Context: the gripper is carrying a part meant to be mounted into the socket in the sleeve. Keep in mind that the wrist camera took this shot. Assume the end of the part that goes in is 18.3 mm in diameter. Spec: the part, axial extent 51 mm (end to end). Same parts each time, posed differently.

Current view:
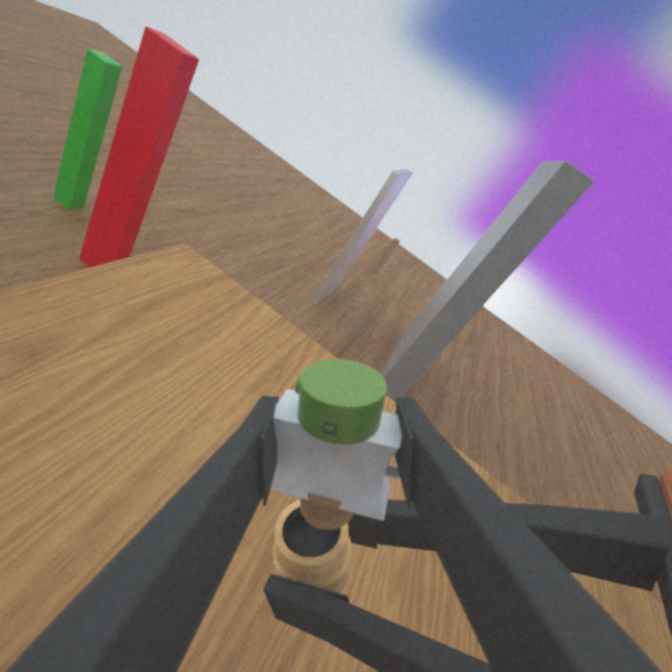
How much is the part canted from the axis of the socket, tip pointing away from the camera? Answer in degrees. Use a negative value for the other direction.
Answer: -6
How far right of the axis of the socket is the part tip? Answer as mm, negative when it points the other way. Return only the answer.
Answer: 5
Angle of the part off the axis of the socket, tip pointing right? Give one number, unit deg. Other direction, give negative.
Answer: -6
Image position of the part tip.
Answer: (326, 507)
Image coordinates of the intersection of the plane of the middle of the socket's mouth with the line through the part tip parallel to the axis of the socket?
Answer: (327, 530)

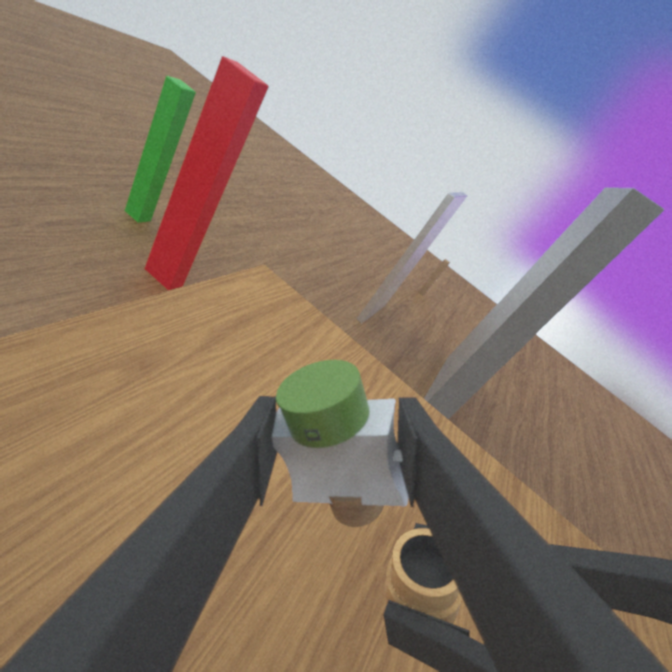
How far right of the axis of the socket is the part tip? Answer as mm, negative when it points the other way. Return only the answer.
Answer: -26
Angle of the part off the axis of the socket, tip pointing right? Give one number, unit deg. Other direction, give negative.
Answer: 15
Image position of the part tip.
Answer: (358, 504)
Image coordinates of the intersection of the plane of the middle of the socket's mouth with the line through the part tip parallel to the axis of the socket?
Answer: (356, 555)
